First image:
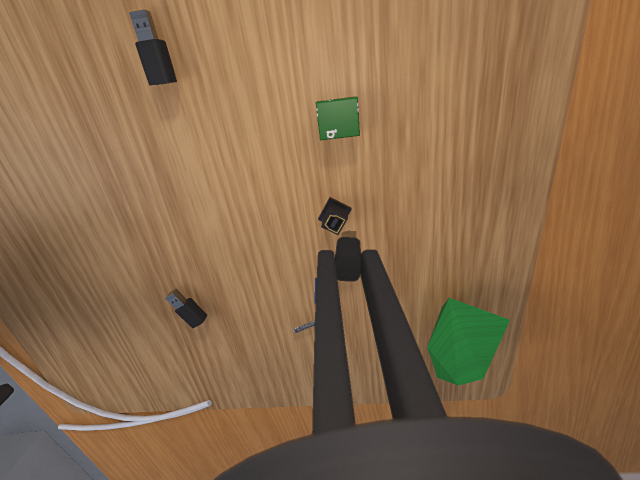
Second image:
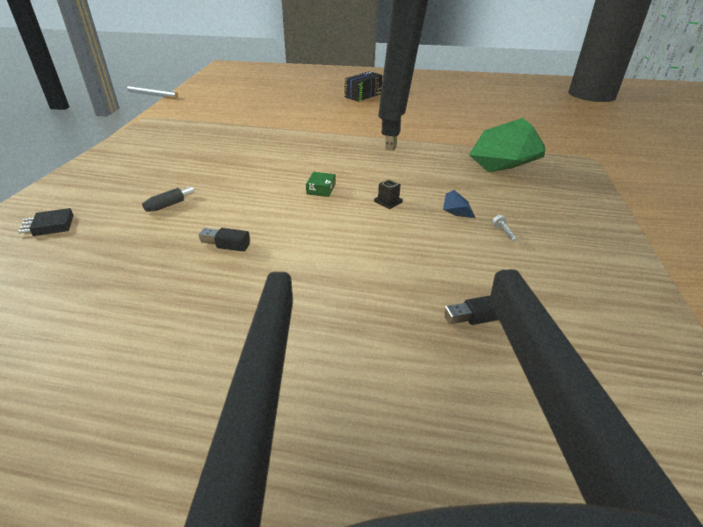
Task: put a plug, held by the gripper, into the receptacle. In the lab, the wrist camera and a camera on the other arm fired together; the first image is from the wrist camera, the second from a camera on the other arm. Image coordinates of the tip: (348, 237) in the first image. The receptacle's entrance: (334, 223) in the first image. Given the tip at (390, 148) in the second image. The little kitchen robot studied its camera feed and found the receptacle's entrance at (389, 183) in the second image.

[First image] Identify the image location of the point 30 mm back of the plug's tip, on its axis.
(347, 268)
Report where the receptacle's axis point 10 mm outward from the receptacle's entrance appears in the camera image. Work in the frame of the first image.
(334, 230)
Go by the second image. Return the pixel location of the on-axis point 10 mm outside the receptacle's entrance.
(390, 171)
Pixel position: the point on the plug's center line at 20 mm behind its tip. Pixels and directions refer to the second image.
(391, 122)
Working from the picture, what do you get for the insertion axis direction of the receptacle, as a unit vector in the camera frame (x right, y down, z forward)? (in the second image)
[-0.02, 0.80, 0.60]
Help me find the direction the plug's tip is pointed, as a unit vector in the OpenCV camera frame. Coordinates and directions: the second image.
[0.01, 0.77, 0.64]
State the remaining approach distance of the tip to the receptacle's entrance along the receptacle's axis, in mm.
24.4 mm
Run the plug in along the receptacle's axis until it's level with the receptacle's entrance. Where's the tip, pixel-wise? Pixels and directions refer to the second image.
(388, 178)
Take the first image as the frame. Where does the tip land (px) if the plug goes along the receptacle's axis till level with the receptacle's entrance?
(347, 218)
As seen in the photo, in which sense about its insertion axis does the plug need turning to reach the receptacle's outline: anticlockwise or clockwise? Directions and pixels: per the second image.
clockwise
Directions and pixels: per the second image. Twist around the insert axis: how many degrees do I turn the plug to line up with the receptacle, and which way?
26°, clockwise
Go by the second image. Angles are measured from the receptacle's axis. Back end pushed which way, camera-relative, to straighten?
Away from the camera.
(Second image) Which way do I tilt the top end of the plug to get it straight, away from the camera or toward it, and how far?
Away from the camera, 3 degrees
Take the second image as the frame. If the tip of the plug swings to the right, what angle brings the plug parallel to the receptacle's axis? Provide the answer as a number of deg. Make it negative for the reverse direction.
-2
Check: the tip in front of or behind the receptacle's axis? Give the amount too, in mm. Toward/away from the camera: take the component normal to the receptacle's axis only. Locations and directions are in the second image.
behind, 8.0 mm
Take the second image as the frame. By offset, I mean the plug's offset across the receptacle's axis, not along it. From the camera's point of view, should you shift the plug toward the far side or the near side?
The near side
